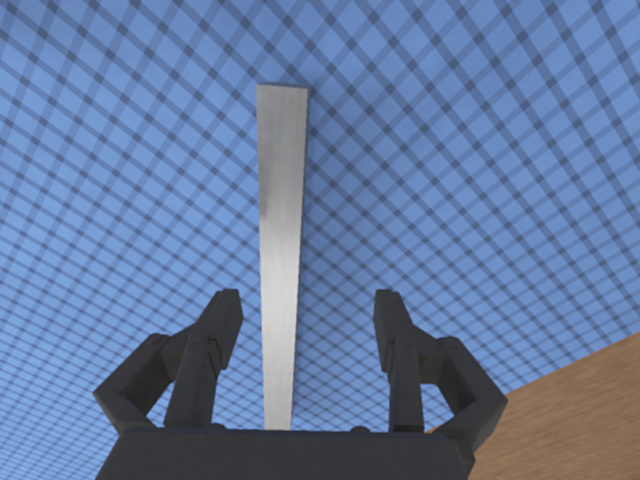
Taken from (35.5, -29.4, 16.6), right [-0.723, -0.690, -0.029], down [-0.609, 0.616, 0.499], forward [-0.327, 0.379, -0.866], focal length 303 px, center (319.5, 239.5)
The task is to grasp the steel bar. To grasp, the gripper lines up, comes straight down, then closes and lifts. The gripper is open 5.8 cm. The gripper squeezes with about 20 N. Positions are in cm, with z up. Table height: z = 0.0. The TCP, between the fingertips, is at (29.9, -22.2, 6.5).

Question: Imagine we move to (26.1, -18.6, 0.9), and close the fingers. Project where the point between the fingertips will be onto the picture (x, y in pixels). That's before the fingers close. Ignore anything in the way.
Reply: (318, 306)

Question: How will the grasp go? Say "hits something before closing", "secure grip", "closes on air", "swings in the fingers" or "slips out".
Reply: hits something before closing

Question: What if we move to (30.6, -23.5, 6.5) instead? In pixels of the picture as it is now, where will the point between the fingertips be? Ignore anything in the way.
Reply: (316, 278)
